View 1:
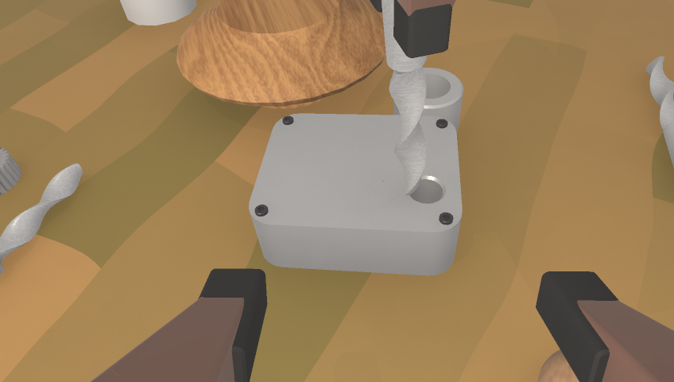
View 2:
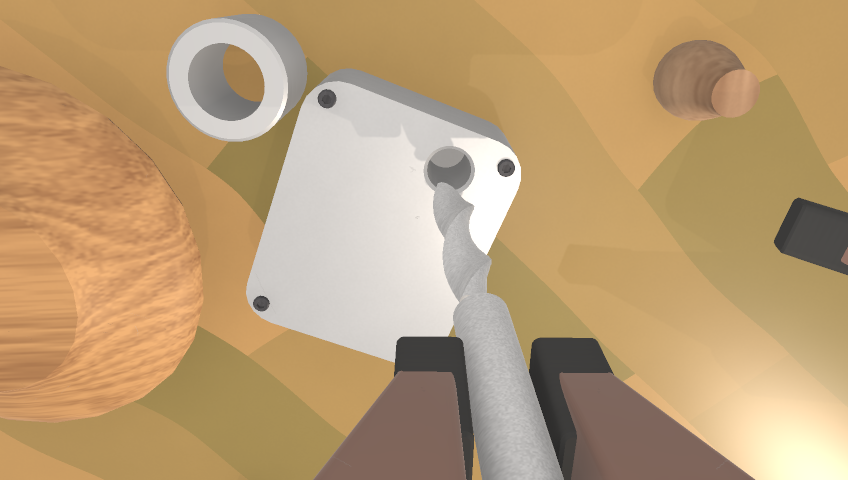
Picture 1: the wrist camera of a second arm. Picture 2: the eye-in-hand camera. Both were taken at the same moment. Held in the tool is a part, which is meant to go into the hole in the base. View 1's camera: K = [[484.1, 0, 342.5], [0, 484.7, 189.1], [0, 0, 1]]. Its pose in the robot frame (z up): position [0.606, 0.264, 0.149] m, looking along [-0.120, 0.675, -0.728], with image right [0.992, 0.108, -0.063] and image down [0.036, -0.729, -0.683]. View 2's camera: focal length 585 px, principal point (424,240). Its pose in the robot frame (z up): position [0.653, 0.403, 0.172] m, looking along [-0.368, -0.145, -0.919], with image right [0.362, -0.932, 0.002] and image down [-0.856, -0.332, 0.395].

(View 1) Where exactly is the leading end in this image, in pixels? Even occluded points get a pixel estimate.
(411,184)
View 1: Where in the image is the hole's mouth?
(426,189)
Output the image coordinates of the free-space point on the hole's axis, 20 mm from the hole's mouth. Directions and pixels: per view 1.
(430,146)
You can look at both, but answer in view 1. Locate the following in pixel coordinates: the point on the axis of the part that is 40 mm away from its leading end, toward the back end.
(407,94)
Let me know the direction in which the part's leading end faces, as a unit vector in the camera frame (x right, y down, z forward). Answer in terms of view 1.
[0.14, 0.61, 0.78]
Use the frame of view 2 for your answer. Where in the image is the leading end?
(450,196)
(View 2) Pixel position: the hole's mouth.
(449,171)
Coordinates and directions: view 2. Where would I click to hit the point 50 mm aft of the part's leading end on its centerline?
(479,310)
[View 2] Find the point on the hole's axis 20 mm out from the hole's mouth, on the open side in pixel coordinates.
(452,196)
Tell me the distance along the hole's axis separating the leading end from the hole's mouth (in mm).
4 mm
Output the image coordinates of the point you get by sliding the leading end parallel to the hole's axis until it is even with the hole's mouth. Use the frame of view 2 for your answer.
(449,191)
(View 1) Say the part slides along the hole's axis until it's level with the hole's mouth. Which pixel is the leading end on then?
(411,193)
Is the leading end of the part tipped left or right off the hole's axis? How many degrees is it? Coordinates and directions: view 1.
Right, 4°
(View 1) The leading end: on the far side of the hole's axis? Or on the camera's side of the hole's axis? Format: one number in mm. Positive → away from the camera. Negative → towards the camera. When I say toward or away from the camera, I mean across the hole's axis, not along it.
-2
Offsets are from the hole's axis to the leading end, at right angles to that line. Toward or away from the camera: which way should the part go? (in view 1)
Away from the camera
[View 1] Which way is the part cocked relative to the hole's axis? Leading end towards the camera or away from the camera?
Away
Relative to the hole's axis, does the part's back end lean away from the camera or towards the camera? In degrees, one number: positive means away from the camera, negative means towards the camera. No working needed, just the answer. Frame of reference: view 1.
-6
